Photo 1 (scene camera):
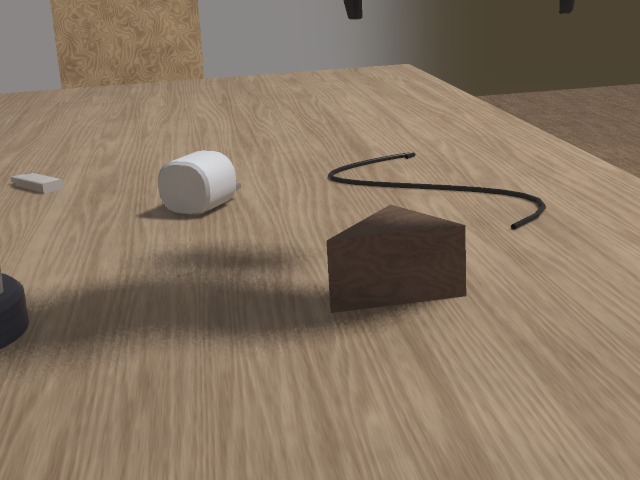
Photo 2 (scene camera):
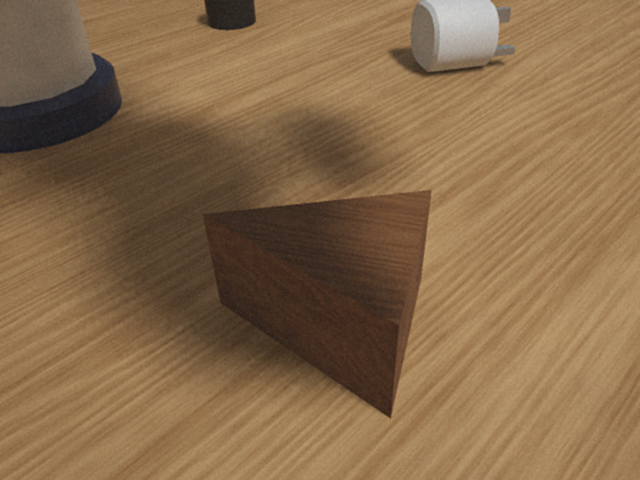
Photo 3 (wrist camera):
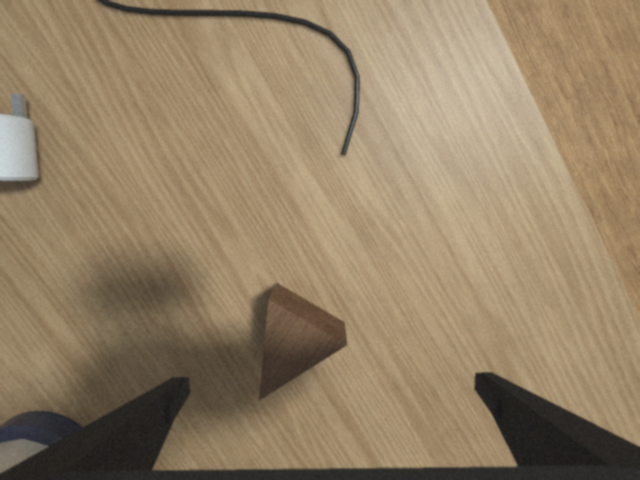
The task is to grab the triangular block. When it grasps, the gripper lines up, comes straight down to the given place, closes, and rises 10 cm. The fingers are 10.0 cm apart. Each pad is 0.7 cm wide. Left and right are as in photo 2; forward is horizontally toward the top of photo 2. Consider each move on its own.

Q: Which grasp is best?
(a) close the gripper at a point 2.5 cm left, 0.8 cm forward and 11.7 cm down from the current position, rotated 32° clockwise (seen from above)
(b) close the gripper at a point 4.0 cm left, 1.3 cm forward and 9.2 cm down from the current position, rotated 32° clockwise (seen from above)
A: (a)

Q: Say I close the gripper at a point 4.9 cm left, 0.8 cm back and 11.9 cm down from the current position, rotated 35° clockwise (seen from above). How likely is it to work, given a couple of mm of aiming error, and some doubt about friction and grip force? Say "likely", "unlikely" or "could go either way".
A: likely

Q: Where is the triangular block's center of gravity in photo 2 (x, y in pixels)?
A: [341, 284]

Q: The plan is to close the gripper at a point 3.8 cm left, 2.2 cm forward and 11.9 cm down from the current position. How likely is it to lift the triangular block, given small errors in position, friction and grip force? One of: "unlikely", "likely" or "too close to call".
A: too close to call

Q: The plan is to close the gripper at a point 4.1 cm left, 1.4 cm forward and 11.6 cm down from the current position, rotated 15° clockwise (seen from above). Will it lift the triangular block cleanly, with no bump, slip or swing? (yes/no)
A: yes

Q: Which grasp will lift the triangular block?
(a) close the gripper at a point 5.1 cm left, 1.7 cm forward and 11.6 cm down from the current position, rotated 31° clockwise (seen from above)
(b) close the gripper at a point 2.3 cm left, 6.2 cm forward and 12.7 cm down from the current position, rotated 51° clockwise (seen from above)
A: (a)

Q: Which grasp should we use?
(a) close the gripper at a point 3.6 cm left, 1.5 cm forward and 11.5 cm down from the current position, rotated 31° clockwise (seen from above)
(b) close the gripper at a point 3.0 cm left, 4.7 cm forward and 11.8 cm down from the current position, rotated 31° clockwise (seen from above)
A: (a)
